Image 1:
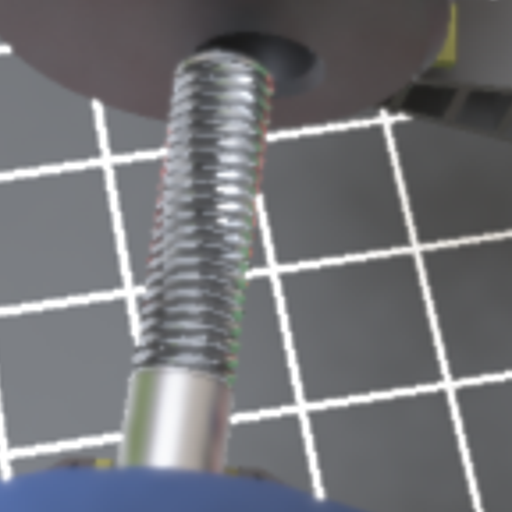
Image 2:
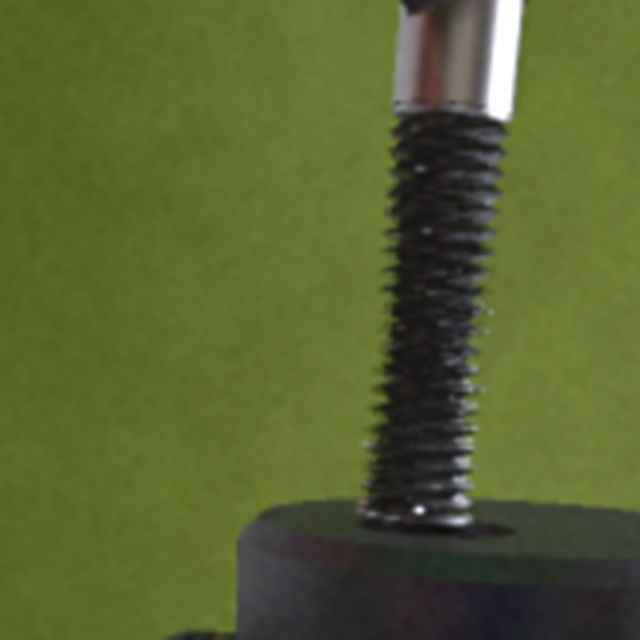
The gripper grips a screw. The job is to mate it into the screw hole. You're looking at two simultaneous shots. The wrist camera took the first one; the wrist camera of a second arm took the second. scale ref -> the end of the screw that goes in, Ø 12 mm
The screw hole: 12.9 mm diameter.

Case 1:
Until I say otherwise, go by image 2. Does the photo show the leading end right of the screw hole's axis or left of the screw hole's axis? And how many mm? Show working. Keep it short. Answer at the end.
Leading end at [413, 518], screw hole at [437, 527]
Gap along the axis ≈ 0.4 mm
Pushed straight in, it lands at [413, 522]
Its miss has a component of 24.2 px left
Scale that way ≈ 10.01 px/mm
Offset = 24.2 / 10.01 = 2.4 mm
Answer: left, 2.4 mm

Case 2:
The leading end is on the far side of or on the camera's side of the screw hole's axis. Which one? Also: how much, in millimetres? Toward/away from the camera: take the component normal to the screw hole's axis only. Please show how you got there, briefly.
Image 2: leading end at [413, 518], screw hole at [437, 527]
Image 1: leading end at [225, 75], screw hole at [258, 66]
Let g be the gap along the axis, d the offset away from image 2's camera, and s the offset to the right in image 2
s ≈ -2.4 mm
In image 2 it looks 0.8 mm out along the axis: 0.99 g + 0.12 d = 0.8
In image 1 it looks -3.9 mm across the axis (right is positive): -1.0 d - 0.02 s = -3.9
Solving: g = 0.3 mm, d = 3.9 mm
Answer: far side, 3.9 mm

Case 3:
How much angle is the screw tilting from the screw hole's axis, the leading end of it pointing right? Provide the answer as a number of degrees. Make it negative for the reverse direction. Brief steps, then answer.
Leading end at [413, 518]
30 mm back along its center line: [441, 216]
If it were straight, that would be at [427, 215]
The difference has a component of 13.9 px right
At about 10.17 px/mm, that's 13.9 / 10.17 = 1.4 mm
Its back end leans asin(1.4 / 30) = 3° that way, so its leading end points left
Answer: -3
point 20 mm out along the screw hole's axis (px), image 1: [237, 222]
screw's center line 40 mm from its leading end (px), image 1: [181, 389]
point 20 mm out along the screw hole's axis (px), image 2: [447, 322]
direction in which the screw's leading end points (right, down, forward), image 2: [-0.09, 0.99, 0.14]
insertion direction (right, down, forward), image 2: [-0.05, 0.99, 0.14]
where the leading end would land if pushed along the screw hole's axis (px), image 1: [225, 72]

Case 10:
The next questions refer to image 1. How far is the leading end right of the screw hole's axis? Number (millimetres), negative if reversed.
-3.8

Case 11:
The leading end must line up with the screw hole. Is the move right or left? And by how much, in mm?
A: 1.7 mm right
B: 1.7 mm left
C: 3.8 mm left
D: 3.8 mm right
D
